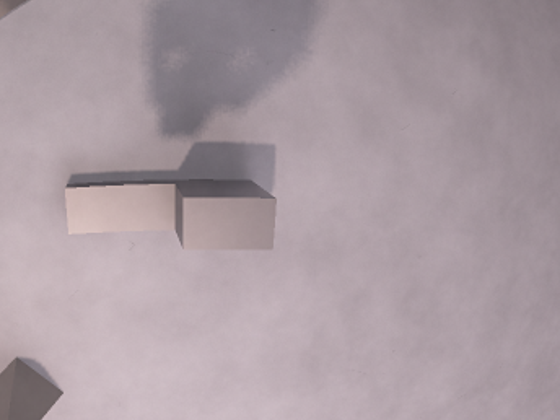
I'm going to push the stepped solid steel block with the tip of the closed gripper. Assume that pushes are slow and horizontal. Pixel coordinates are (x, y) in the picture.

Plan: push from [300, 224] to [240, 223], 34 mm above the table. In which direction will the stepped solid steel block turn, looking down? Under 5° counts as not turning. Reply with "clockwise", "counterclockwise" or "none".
none
